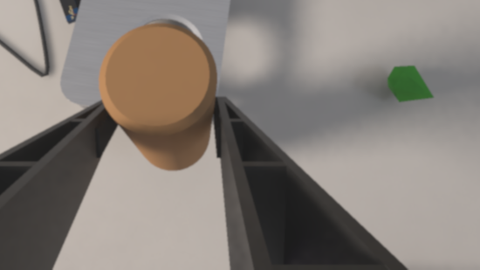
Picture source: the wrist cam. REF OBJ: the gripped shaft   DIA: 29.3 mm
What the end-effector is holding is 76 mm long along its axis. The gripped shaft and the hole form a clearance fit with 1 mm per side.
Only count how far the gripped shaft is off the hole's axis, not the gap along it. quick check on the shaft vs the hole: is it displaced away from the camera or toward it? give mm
toward the camera, 36.1 mm
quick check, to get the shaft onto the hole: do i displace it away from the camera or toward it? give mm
away from the camera, 36.1 mm
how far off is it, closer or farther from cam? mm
closer, 36.1 mm
